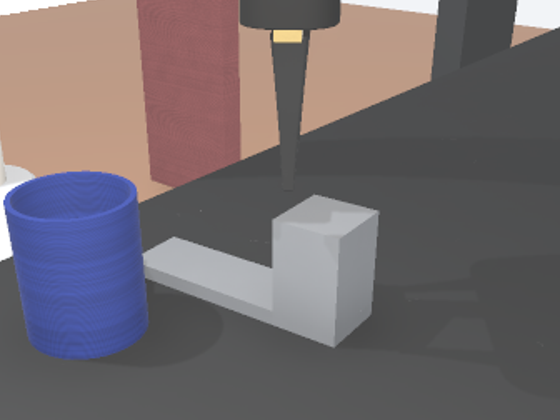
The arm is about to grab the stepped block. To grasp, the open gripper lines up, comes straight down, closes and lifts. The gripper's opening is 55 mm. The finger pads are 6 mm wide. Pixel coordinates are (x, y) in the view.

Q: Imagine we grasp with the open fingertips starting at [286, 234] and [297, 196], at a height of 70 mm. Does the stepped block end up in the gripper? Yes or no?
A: No
